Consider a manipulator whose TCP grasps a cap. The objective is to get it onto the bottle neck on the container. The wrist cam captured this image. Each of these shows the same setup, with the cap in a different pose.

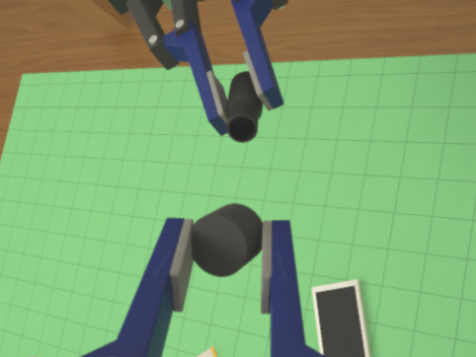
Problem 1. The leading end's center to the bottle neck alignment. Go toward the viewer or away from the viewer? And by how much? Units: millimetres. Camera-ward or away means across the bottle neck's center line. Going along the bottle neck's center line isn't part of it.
0 mm
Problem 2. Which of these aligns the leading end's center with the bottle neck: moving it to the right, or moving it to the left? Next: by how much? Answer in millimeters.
left, 2 mm
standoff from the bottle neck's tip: 69 mm

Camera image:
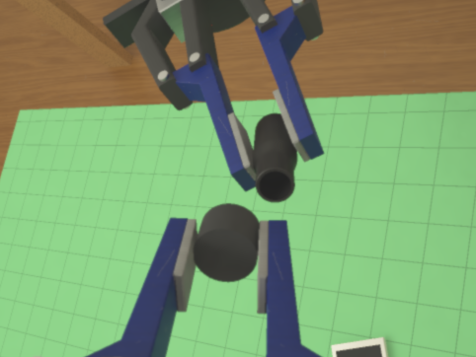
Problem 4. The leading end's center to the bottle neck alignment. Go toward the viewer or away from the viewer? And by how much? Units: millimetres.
toward, 6 mm
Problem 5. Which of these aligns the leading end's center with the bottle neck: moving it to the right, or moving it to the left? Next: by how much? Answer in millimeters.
right, 13 mm
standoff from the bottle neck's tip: 18 mm

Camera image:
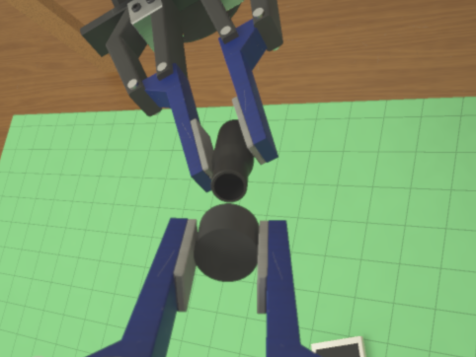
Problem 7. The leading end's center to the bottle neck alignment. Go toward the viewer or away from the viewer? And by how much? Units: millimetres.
away, 1 mm
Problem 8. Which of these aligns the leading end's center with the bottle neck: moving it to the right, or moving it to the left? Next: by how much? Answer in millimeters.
left, 2 mm
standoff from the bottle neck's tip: 29 mm

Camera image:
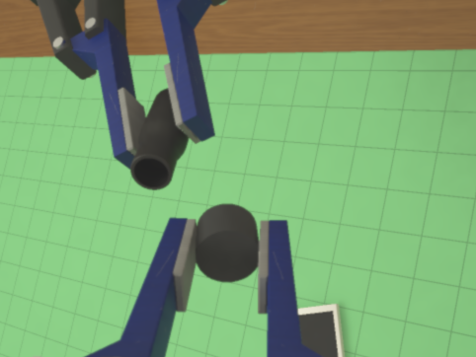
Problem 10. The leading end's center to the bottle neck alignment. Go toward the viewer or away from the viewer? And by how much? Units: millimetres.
toward, 5 mm
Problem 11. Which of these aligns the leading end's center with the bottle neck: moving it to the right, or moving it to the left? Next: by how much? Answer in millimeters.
left, 25 mm
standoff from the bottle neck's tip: 11 mm

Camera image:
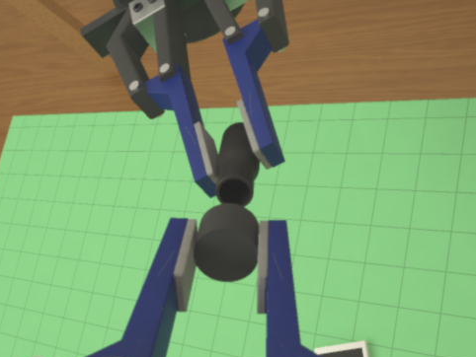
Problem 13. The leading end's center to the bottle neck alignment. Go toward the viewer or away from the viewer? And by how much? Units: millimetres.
0 mm
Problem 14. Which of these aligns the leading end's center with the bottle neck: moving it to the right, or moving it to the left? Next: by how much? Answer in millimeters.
0 mm
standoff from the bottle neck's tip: 23 mm

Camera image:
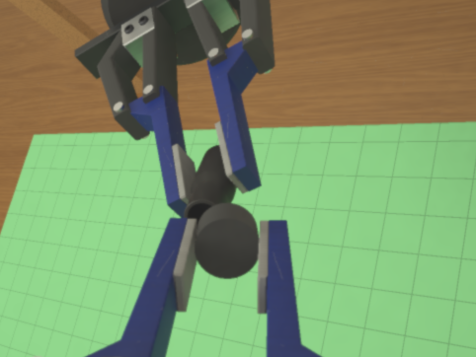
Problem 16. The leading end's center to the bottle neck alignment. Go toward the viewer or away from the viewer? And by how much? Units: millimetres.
away, 5 mm
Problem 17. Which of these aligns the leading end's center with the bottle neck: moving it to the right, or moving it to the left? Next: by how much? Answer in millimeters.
left, 8 mm
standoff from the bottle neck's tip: 13 mm
